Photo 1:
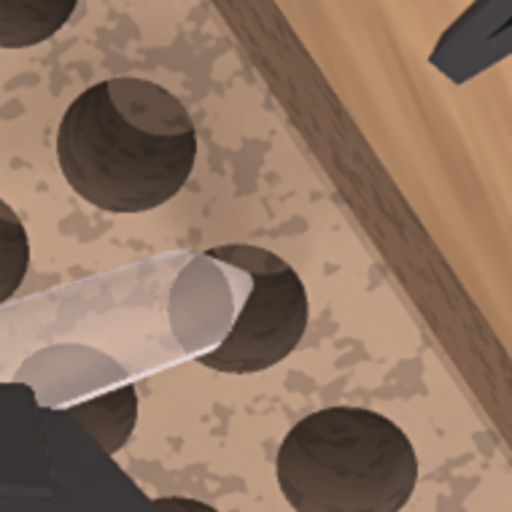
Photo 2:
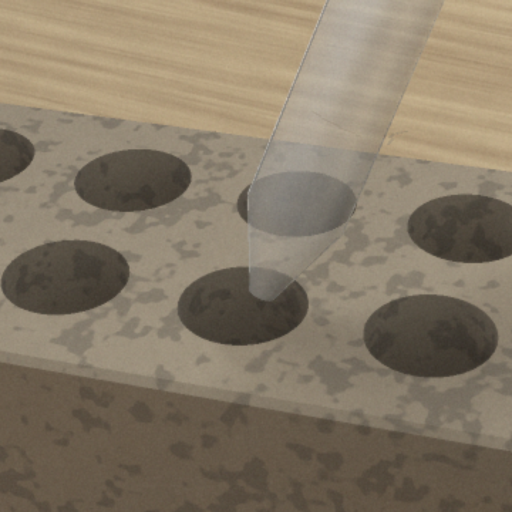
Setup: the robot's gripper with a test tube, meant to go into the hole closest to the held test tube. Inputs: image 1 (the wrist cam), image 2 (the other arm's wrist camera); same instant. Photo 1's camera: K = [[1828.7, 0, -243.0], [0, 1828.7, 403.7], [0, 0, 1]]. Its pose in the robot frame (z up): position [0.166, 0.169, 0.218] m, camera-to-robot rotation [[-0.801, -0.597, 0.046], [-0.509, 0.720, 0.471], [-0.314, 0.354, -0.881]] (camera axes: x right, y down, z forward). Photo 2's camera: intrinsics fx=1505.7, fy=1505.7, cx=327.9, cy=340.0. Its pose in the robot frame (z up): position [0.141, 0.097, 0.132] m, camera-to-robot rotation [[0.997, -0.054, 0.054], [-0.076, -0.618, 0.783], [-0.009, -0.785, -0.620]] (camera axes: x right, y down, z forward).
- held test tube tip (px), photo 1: (241, 282)
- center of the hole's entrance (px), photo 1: (237, 309)
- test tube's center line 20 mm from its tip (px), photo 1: (119, 326)
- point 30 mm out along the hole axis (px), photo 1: (208, 416)
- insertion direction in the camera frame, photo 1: [0.31, -0.35, 0.88]
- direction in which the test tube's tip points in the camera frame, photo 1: [0.73, -0.24, 0.64]
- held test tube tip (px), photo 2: (261, 294)
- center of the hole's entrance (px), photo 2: (243, 304)
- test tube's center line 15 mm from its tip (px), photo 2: (317, 162)
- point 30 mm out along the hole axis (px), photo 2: (228, 46)
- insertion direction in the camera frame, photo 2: [0.01, 0.78, 0.62]
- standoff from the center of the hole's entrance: 4 mm
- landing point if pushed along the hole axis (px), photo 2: (262, 324)
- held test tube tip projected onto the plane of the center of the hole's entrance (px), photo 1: (244, 271)
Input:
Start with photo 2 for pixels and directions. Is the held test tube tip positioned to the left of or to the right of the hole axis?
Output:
right
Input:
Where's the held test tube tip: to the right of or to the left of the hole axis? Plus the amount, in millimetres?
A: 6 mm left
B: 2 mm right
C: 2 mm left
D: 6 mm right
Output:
B
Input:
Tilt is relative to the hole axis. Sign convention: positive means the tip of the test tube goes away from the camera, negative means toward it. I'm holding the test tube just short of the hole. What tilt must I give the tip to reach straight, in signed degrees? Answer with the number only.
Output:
15
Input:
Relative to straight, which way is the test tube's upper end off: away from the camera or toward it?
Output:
Its upper end is off away from the camera.
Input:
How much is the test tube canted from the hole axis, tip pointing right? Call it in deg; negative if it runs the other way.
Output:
-24
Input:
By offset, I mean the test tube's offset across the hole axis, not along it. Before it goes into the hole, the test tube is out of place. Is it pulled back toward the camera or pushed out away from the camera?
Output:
Pulled back
